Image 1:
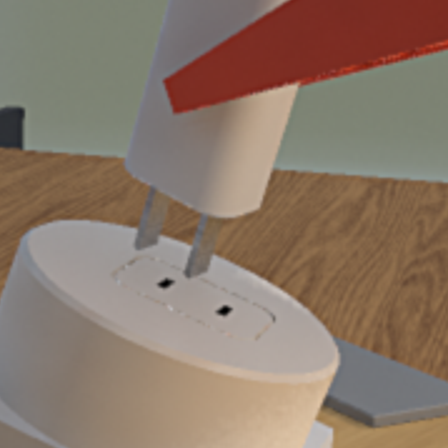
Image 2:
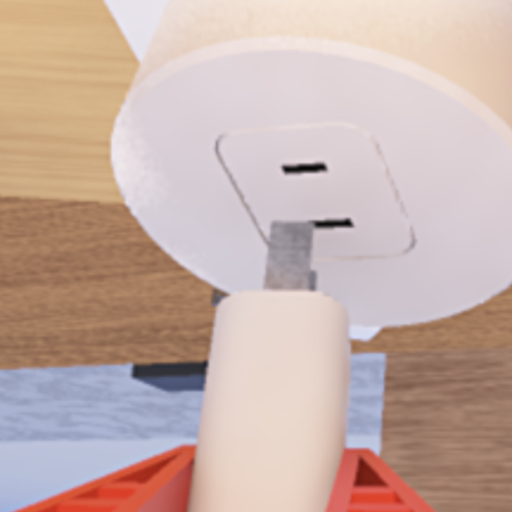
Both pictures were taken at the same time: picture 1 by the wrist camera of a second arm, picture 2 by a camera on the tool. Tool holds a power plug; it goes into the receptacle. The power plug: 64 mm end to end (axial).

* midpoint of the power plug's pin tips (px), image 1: (169, 261)
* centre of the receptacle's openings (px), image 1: (195, 297)
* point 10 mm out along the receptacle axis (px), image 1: (213, 250)
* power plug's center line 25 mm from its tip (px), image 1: (203, 145)
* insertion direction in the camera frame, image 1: [-0.35, 0.87, 0.34]
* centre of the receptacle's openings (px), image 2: (318, 196)
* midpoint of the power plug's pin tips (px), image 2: (295, 247)
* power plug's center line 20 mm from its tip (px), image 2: (283, 362)
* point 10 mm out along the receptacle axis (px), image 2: (304, 250)
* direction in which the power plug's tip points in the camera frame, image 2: [0.00, -0.75, 0.66]
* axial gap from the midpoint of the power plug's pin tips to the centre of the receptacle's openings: 3 mm
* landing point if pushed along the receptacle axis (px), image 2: (298, 234)
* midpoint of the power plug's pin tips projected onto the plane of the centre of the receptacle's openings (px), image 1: (165, 272)
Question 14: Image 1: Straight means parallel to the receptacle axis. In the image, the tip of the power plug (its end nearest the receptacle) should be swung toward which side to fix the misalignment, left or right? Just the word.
left
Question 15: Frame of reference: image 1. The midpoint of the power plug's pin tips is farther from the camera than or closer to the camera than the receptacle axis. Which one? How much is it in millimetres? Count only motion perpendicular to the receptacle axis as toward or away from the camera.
8 mm farther
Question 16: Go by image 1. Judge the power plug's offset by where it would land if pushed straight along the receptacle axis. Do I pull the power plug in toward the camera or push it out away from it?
Pull it in toward the camera, 8 mm.
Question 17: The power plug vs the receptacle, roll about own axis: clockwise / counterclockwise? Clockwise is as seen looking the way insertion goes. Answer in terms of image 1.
clockwise
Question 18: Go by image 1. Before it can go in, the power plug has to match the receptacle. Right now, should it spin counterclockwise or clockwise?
counterclockwise
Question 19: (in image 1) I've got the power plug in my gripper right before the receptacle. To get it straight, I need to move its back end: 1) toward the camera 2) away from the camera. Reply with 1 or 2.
2
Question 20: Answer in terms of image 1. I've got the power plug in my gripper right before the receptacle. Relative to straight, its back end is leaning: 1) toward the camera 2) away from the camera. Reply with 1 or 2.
1
